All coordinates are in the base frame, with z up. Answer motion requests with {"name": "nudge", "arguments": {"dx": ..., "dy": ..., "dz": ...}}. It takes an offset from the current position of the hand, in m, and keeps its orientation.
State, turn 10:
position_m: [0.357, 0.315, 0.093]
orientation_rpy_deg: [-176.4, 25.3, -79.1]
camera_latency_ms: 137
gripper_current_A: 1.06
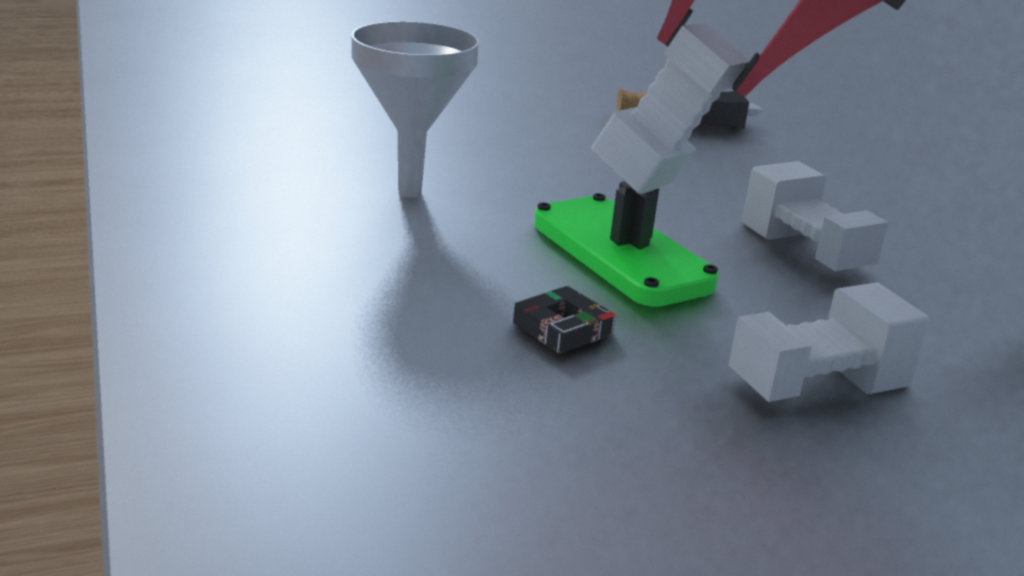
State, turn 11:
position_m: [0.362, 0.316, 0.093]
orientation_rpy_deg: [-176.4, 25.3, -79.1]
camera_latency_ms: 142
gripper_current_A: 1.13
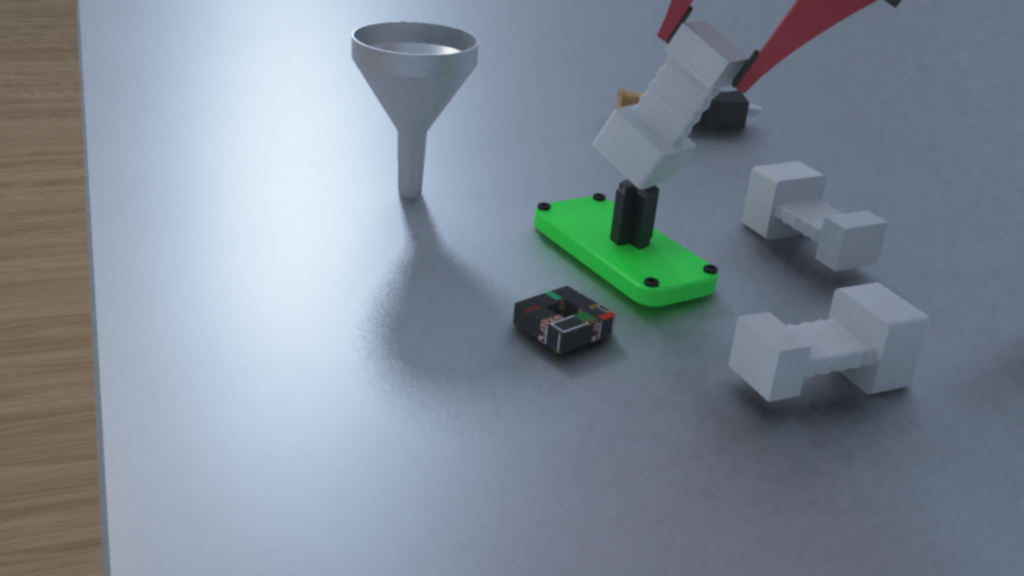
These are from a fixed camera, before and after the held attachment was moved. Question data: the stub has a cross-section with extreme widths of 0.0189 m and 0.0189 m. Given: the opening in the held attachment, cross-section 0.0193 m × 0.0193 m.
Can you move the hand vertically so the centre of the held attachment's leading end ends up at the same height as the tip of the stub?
{"name": "nudge", "arguments": {"dx": 0.000, "dy": 0.000, "dz": -0.008}}
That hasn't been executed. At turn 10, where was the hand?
[0.357, 0.315, 0.093]
